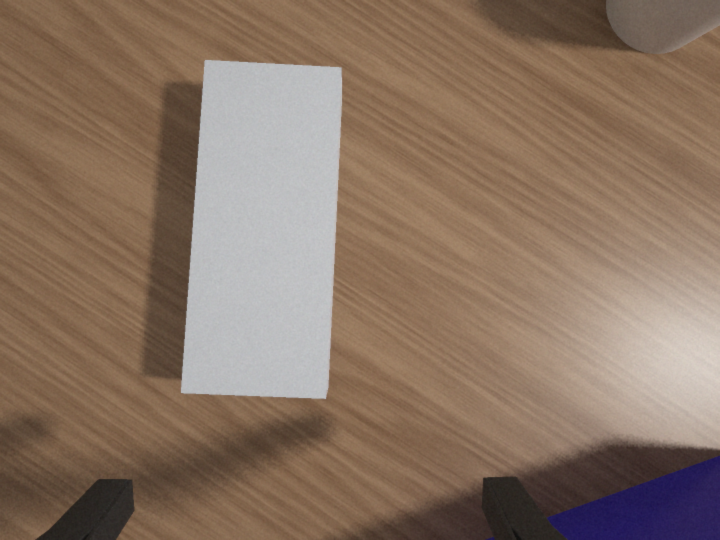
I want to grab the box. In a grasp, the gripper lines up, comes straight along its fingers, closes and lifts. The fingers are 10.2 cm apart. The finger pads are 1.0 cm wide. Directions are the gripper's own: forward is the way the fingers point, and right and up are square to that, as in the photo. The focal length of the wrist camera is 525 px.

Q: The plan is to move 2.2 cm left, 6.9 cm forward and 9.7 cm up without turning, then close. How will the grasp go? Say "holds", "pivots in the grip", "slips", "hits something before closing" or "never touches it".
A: holds

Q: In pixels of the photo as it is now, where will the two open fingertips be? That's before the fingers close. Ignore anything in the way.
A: [130, 161] and [394, 164]

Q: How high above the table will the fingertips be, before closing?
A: 3.0 cm

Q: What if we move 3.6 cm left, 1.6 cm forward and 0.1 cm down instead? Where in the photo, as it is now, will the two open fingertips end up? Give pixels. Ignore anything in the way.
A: [38, 469] and [358, 467]

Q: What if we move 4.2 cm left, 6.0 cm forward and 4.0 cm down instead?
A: [96, 495] and [342, 494]

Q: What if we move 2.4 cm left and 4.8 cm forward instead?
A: [121, 419] and [389, 419]

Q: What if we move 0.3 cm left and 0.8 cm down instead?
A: [123, 518] and [469, 515]

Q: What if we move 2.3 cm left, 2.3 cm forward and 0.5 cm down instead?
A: [91, 469] and [396, 467]
